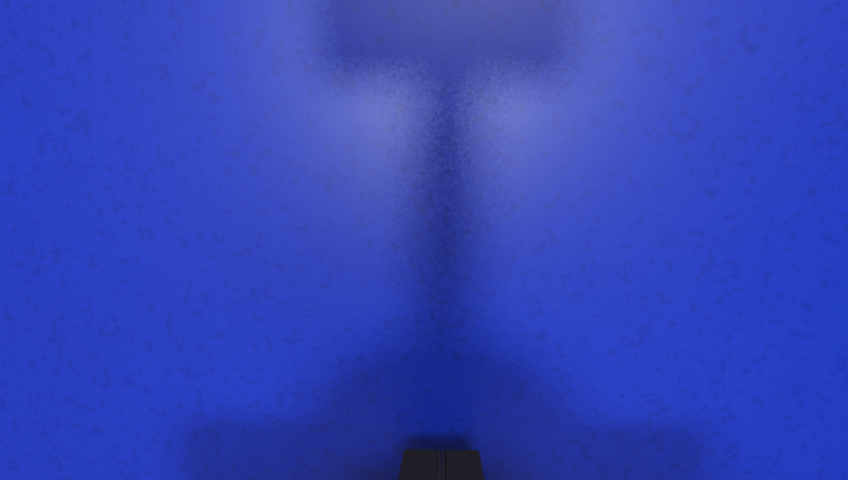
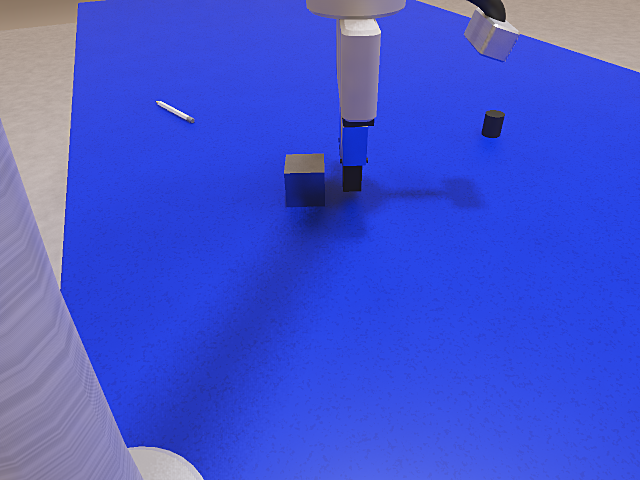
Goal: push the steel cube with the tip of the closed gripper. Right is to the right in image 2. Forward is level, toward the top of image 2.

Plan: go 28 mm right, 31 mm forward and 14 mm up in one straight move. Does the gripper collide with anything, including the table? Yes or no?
No
